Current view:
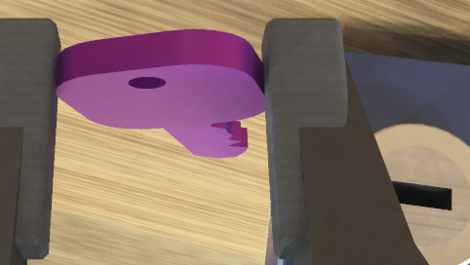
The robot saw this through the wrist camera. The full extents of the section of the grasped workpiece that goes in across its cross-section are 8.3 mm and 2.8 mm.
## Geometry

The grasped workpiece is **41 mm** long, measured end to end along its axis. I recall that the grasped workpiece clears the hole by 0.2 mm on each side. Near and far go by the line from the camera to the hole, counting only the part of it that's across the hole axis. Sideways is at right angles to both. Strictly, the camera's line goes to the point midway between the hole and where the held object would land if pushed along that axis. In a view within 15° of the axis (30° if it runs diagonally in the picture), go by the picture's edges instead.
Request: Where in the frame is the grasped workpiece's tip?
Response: (227, 148)
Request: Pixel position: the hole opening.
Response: (420, 195)
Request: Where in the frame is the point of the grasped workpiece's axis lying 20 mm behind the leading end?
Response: (190, 109)
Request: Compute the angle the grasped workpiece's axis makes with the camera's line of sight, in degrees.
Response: 19
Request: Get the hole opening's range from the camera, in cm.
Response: 13.2 cm
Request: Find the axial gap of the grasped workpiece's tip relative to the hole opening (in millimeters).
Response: 2.6
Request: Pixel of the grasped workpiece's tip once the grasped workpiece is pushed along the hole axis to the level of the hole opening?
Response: (227, 153)
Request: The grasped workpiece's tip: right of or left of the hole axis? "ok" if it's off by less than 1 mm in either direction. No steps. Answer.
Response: left
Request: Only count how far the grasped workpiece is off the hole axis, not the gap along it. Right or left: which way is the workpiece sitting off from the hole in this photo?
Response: left
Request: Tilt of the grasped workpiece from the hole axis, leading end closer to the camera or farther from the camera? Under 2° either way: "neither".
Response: farther
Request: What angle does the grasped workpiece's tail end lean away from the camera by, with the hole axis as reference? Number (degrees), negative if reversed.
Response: -9
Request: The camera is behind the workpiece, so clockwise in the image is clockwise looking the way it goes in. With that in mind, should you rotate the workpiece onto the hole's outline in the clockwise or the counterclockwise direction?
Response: Rotate it in the clockwise direction.
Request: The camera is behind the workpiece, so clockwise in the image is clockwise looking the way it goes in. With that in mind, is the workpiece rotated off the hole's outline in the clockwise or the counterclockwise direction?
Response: It's rotated off in the counterclockwise direction.
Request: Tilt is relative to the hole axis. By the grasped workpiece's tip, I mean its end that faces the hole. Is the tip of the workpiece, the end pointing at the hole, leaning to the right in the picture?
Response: Yes
